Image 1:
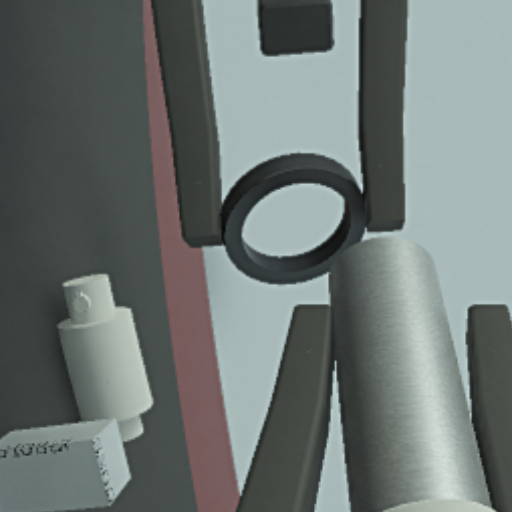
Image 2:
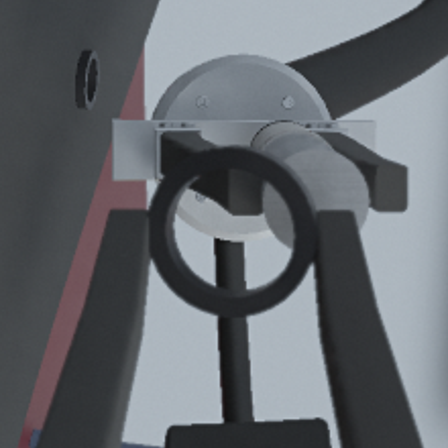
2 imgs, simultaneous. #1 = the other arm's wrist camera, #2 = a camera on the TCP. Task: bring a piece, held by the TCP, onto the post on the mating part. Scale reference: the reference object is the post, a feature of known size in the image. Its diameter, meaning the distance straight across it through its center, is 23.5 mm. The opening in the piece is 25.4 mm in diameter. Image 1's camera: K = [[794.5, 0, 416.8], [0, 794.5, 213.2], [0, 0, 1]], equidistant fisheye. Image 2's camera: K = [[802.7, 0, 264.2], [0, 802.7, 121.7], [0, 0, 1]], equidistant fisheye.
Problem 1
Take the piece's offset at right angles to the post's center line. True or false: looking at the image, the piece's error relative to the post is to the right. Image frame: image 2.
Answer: False

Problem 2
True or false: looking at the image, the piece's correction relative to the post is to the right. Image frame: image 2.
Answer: True

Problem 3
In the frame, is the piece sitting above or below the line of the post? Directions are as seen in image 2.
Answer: Below

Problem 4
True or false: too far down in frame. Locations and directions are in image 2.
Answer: True

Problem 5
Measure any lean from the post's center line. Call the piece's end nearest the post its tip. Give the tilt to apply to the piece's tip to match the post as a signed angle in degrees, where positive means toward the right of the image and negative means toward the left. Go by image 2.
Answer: -12.1°

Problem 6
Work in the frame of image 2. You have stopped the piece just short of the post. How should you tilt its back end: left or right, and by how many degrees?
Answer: Right, 12.1°
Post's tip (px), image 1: [382, 277]
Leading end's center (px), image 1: [297, 229]
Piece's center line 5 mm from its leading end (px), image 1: [292, 216]
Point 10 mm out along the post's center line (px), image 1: [377, 247]
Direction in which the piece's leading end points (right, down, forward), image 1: [0.35, 0.60, -0.72]
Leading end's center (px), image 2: [235, 228]
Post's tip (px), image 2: [316, 202]
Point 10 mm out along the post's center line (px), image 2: [321, 209]
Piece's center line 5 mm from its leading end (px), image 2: [229, 233]
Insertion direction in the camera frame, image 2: [-0.03, -0.04, 1.00]
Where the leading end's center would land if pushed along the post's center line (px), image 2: [235, 217]
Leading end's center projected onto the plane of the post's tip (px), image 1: [299, 273]
